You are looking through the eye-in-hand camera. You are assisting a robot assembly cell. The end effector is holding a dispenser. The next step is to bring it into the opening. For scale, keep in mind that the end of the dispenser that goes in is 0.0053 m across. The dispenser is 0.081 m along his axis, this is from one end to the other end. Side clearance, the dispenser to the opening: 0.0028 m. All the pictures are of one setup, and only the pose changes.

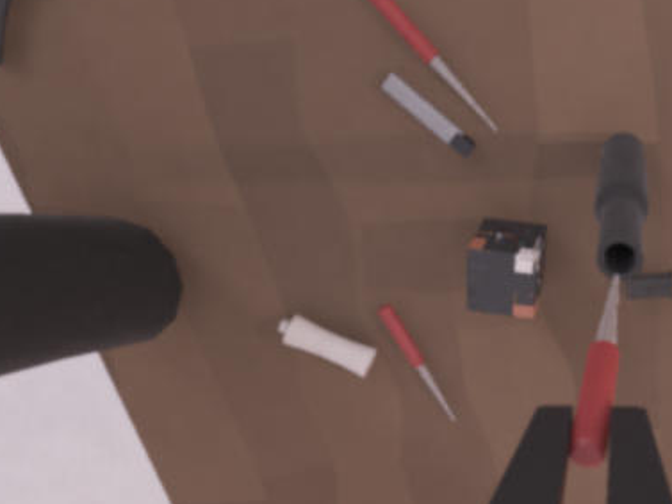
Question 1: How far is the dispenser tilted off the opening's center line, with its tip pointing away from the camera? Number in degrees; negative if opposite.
-4
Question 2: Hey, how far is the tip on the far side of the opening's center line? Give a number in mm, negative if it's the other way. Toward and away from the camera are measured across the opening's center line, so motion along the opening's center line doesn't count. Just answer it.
-3.4
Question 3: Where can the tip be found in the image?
(616, 275)
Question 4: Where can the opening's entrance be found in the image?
(619, 258)
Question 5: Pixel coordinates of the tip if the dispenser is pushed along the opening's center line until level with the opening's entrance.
(617, 248)

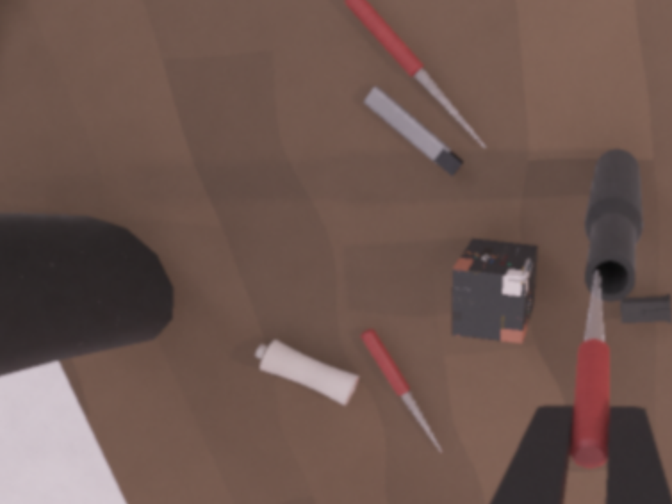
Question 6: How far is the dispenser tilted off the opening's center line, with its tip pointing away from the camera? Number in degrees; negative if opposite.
-6
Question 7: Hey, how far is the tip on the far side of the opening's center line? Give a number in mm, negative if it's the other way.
-2.2
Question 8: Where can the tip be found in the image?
(597, 271)
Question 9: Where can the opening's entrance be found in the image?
(610, 277)
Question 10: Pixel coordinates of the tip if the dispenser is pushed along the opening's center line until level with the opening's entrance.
(597, 269)

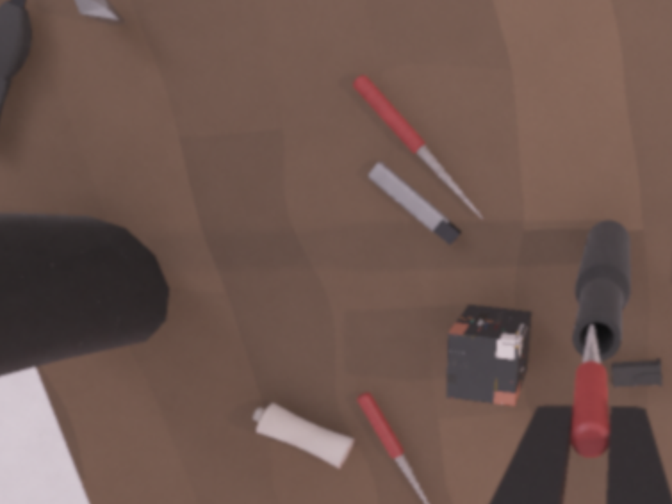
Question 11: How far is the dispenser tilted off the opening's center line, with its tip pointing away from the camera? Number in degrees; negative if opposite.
3
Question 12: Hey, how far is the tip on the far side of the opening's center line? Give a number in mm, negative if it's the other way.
-4.6
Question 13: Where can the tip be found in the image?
(591, 326)
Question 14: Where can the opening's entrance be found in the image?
(596, 338)
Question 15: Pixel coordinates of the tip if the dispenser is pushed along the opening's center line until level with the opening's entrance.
(592, 323)

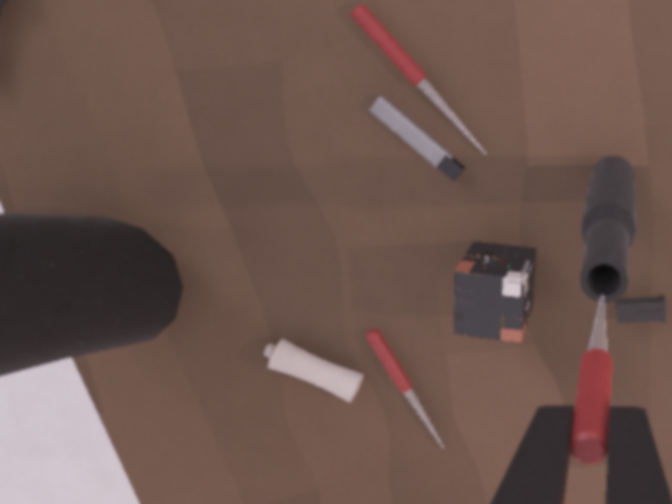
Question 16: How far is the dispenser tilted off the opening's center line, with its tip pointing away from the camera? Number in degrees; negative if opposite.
0
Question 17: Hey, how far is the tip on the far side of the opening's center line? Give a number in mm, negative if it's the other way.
0.0
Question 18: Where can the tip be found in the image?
(602, 296)
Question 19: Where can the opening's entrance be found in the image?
(603, 280)
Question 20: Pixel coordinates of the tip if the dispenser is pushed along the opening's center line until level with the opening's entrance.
(603, 280)

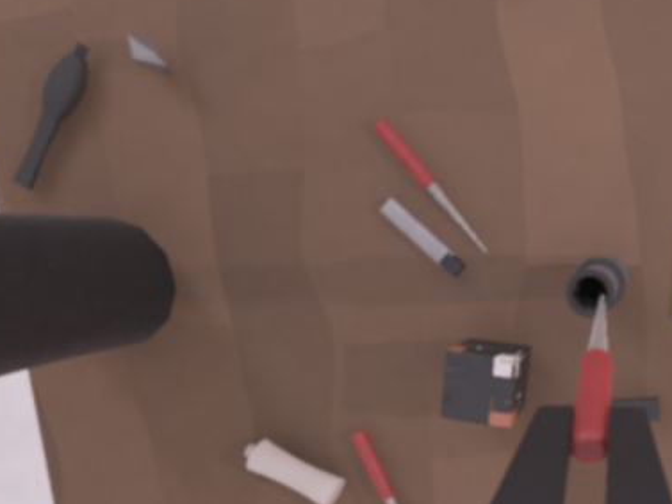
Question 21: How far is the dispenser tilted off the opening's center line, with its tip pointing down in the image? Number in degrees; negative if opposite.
-18
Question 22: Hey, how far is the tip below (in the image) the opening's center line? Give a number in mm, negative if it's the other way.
0.2
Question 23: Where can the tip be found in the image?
(602, 296)
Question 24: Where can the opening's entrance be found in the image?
(589, 293)
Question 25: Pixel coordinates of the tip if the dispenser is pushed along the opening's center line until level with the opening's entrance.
(604, 294)

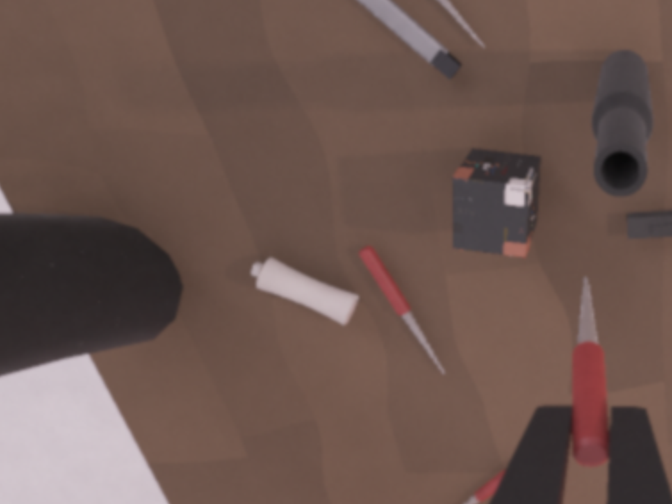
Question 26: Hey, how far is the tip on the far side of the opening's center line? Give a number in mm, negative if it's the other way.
31.0
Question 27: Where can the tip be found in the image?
(585, 278)
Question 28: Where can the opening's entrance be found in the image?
(620, 170)
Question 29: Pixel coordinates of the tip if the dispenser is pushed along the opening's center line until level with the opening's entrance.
(587, 269)

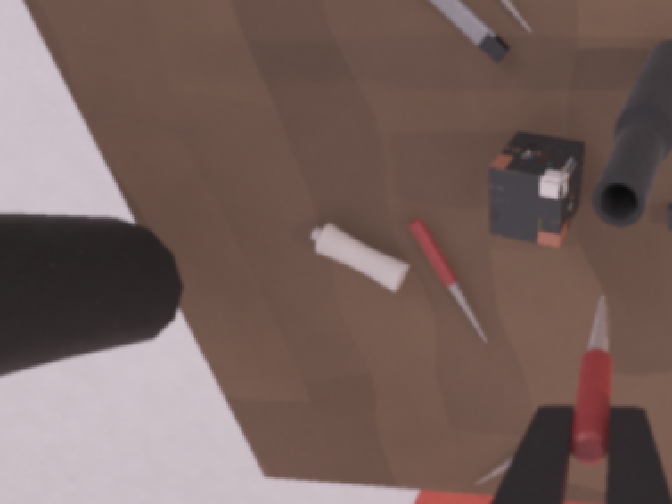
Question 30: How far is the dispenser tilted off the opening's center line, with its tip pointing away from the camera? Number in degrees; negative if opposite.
12
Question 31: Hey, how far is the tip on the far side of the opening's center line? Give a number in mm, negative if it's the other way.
28.0
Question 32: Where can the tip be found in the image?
(602, 296)
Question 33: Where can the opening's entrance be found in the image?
(618, 202)
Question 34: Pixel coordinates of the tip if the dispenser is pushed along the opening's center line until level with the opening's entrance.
(605, 287)

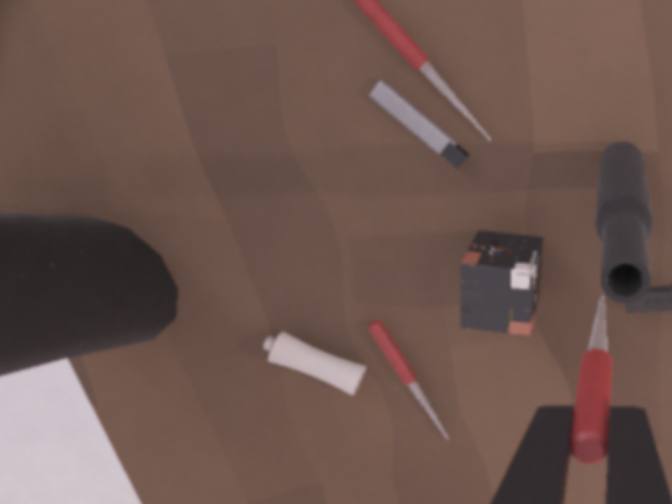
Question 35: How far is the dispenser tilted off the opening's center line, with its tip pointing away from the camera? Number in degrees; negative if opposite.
2
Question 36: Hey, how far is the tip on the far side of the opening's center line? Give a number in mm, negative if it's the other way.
2.6
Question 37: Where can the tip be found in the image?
(602, 296)
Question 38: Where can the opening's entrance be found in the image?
(625, 280)
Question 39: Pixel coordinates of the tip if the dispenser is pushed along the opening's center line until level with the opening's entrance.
(602, 288)
